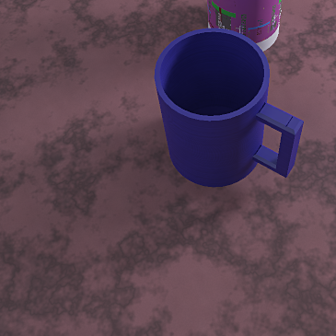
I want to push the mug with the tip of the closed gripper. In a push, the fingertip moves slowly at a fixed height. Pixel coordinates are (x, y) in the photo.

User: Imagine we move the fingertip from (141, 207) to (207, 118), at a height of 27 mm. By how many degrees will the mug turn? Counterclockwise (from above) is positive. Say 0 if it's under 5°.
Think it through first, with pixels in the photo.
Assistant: In the photo, it goes mostly up.
The center of mass is at (221, 120). Projected to the push's height, it's at (221, 130).
The push's line passes left of the center of mass.
Pushing up, left of the center of mass, turns it clockwise.
Answer: -54
